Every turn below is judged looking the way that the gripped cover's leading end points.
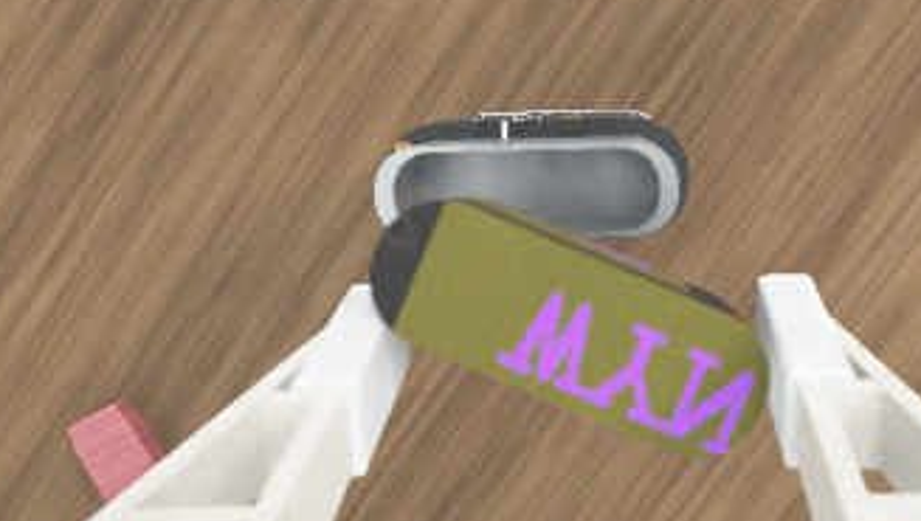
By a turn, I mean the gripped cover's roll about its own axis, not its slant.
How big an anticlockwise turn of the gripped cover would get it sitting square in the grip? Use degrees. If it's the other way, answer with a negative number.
24
